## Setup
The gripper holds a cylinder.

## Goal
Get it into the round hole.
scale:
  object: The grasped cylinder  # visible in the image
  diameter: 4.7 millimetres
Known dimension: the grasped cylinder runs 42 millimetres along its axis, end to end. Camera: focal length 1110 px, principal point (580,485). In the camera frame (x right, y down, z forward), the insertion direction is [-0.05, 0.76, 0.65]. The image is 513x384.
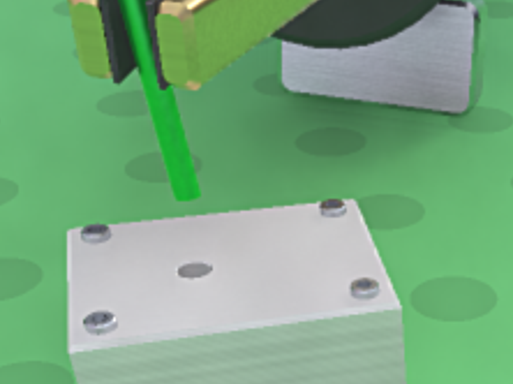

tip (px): (187,196)
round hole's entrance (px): (194,268)
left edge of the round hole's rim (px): (176,271)
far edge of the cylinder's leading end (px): (187,191)
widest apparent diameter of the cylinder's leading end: 27 px
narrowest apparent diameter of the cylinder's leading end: 10 px
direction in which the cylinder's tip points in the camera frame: [0.05, 0.80, 0.60]
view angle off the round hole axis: 61°
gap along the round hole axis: 0.0142 m
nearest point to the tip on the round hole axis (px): (180,197)
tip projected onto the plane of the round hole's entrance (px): (201,267)
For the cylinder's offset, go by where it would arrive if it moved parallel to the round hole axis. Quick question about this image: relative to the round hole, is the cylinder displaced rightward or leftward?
It's displaced rightward.
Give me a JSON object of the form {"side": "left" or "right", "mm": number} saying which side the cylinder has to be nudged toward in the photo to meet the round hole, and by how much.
{"side": "left", "mm": 1.3}
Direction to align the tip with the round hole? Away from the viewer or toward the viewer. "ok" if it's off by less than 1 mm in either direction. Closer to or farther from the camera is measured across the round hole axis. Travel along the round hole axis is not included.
ok
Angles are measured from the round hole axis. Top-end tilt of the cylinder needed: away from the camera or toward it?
The top end needs tilting 5° toward the camera.
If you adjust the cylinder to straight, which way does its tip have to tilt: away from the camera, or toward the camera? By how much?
Away from the camera, 5 degrees
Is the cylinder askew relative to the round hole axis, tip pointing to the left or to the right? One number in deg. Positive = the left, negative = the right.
-4
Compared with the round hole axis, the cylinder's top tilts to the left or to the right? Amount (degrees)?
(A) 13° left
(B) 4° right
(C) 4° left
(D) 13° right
C
